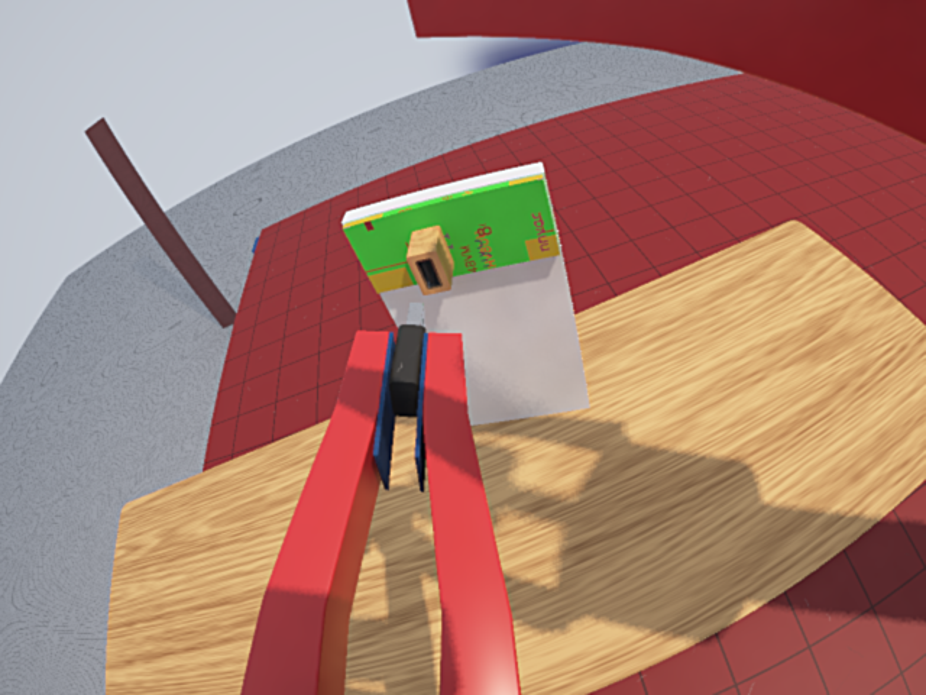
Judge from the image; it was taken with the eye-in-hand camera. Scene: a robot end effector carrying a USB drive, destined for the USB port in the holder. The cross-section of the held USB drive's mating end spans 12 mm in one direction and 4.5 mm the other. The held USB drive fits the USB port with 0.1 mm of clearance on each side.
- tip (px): (417,316)
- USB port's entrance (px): (429,274)
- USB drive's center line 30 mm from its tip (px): (406,389)
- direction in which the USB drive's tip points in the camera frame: [0.04, -0.73, 0.68]
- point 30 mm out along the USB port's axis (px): (420,331)
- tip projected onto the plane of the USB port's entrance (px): (425,266)
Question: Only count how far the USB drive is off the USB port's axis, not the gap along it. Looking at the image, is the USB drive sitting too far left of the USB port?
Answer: Yes
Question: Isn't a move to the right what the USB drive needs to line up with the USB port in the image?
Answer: Yes
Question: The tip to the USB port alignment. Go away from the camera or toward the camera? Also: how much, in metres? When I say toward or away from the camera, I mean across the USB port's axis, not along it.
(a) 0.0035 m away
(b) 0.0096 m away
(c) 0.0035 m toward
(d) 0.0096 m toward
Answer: a
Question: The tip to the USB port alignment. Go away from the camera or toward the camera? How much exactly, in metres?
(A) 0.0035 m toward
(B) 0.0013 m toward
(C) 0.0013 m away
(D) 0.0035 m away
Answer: D
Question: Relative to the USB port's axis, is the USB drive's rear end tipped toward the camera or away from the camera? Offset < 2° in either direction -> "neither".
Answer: neither
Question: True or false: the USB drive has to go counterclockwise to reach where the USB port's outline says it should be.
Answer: True.
